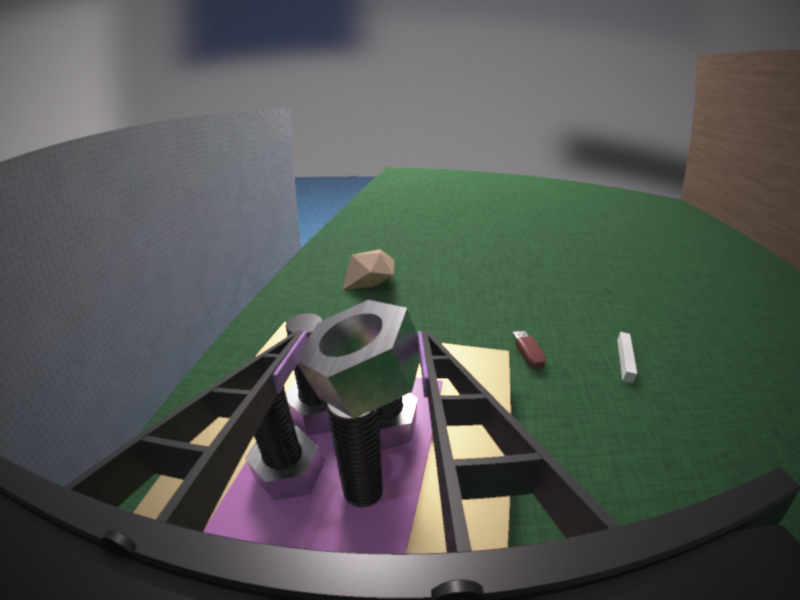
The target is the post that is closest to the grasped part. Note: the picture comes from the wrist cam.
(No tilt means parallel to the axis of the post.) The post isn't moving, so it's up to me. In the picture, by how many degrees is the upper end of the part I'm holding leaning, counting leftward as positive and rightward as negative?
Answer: 19.3°
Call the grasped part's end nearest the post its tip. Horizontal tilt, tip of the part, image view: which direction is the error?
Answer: Right
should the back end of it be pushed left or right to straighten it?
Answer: right
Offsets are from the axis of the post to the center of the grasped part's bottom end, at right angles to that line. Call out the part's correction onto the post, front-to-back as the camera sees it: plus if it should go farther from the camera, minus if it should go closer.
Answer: +8.7 mm
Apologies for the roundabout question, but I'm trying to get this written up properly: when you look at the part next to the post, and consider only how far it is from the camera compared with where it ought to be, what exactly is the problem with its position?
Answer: It's too close to the camera
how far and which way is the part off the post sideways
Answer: 7.2 mm right
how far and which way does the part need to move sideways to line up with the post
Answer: 7.2 mm left
